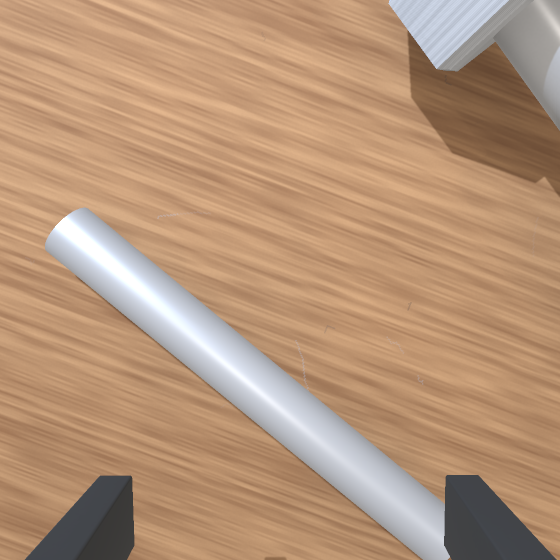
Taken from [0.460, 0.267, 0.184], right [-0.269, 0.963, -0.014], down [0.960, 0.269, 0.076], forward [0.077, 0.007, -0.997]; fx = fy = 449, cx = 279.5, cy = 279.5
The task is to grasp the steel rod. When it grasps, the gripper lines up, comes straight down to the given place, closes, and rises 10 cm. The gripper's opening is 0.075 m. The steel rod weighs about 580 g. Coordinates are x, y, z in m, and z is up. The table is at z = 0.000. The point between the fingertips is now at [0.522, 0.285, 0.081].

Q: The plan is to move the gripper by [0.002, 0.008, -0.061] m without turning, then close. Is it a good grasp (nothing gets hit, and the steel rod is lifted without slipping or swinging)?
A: No
